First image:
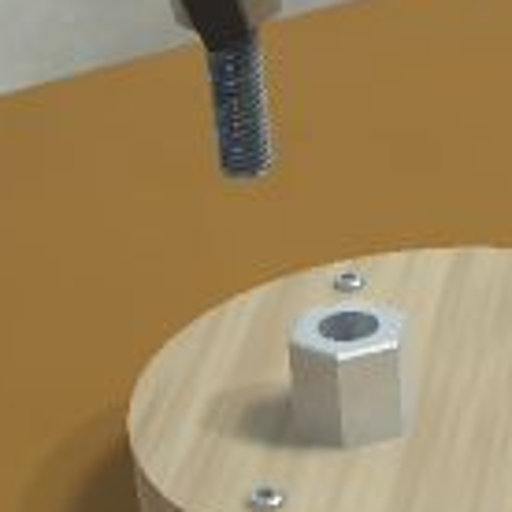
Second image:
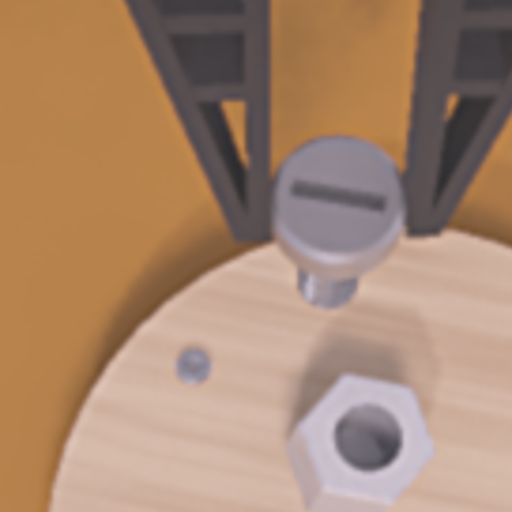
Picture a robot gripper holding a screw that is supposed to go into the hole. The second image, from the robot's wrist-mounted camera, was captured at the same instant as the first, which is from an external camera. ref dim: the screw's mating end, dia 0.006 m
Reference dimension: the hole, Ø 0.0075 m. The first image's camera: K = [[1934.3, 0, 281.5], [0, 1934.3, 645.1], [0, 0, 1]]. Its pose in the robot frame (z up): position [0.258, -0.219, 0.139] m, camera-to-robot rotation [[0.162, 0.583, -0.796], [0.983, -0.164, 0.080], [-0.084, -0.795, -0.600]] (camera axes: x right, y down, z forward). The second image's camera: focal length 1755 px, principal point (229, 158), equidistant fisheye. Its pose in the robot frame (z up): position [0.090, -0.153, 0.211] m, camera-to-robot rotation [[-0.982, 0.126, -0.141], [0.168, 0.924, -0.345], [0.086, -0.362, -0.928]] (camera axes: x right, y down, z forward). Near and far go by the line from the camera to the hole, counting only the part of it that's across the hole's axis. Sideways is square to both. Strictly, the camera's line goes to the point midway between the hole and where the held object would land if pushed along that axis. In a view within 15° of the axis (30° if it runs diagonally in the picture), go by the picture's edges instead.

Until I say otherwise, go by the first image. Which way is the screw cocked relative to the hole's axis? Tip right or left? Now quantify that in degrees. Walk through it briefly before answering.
Tip at (246, 166)
10 mm back along its center line: (236, 81)
If it were straight, that would be at (237, 77)
The difference has a component of 1.2 px left
At about 9.45 px/mm, that's 1.2 / 9.45 = 0.1 mm
Its rear end leans asin(0.1 / 10) = 1° that way, so its tip points right
=> 1 degree right
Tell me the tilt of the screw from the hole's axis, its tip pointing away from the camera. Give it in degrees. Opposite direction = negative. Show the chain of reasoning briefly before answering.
If it were straight, the screw would be seen about 67° from end-on
It's seen about 61° from end-on
Its rear end leans 67 - 61 = 6° towards the camera, so its tip points away from the camera
=> +6
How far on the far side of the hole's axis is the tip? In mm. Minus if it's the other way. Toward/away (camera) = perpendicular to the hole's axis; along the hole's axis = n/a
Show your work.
The first image: tip at (246, 166), hole at (348, 326)
The second image: tip at (328, 281), hole at (368, 437)
Let g be the gap along the axis, d the offset away from the first image's camera, and s the offset to the right in the first image
s ≈ -10.0 mm
In the first image it looks 18.0 mm out along the axis: 0.89 g + 0.46 d + 0.01 s = 18.0
In the second image it looks -12.0 mm across the axis (right is positive): 0.77 d + 0.64 s = -12.0
Solving: g = 24.1 mm, d = -7.3 mm
=> -7.3
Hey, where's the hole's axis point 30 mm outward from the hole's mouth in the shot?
(330, 82)
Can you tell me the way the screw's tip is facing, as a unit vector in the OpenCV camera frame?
[0.09, 0.73, 0.68]
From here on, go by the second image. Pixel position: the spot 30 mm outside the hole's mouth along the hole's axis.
(422, 367)
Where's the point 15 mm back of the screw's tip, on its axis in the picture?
(334, 228)
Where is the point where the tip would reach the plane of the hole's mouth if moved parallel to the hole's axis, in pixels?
(296, 348)
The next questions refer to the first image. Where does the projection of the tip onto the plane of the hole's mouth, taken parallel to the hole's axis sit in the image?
(265, 362)
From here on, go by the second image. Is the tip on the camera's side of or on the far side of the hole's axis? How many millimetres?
4.4 mm to the far side
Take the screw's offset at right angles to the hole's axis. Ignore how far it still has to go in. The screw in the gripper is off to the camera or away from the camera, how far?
Away from the camera, 4.4 mm.
